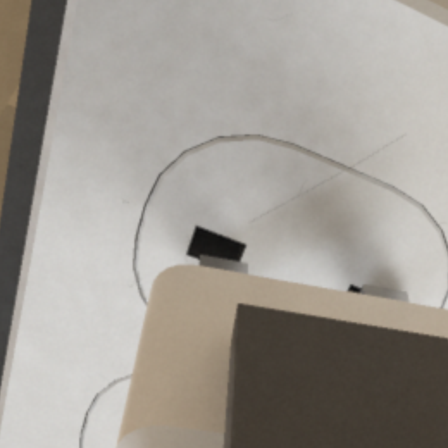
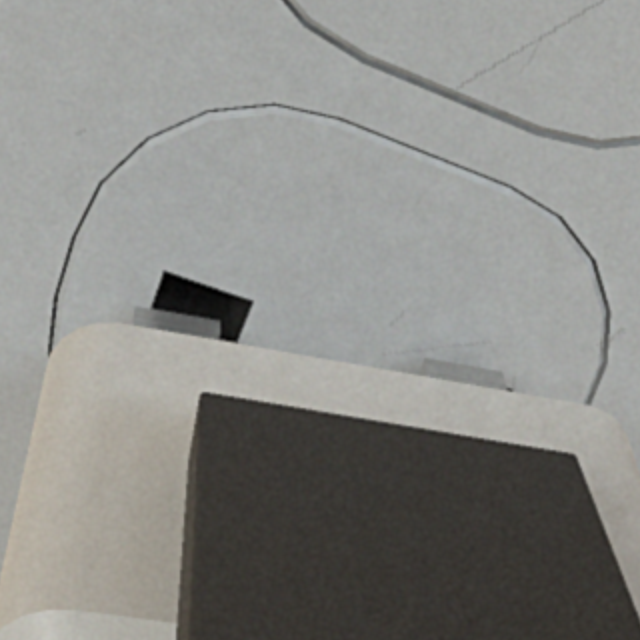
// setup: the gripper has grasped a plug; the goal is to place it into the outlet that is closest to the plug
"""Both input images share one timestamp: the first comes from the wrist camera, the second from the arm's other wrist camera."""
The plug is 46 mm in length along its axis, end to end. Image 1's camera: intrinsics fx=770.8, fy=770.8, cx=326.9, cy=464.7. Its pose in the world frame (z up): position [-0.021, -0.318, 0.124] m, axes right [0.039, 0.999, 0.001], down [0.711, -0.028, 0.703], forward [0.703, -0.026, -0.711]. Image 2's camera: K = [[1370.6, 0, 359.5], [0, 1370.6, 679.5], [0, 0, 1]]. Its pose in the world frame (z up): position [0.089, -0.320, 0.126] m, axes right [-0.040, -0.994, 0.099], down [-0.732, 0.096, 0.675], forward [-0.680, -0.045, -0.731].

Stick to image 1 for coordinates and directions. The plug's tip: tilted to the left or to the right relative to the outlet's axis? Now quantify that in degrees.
3° left
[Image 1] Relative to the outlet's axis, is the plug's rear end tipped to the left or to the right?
Right
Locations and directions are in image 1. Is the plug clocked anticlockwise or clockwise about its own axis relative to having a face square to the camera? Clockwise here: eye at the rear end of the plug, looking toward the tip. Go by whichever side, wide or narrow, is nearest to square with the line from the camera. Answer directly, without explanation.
Clockwise
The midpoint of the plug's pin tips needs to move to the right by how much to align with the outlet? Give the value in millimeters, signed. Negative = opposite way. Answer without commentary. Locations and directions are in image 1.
-1.4
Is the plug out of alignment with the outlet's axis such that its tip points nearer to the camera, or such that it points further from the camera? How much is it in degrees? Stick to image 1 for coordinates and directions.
1° further
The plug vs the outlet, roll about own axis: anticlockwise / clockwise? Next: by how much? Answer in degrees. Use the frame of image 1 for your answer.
10° anticlockwise
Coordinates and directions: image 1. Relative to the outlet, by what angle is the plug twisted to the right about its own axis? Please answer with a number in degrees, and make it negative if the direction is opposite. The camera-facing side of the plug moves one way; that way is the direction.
-10
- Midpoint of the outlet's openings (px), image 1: [293, 278]
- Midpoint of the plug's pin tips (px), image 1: [303, 284]
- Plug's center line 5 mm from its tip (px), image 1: [304, 304]
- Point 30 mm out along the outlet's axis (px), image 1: [285, 425]
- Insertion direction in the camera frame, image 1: [0.00, -0.70, 0.71]
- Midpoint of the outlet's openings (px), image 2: [334, 358]
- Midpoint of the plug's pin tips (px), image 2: [318, 359]
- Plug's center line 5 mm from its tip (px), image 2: [319, 394]
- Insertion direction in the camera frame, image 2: [-0.10, -0.67, 0.73]
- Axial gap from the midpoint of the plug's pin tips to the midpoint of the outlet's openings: 0.8 mm
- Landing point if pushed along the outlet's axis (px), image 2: [317, 354]
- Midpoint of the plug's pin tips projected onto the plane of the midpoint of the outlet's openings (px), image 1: [303, 281]
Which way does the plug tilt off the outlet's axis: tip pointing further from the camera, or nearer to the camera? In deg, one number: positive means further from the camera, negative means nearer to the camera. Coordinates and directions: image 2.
-1
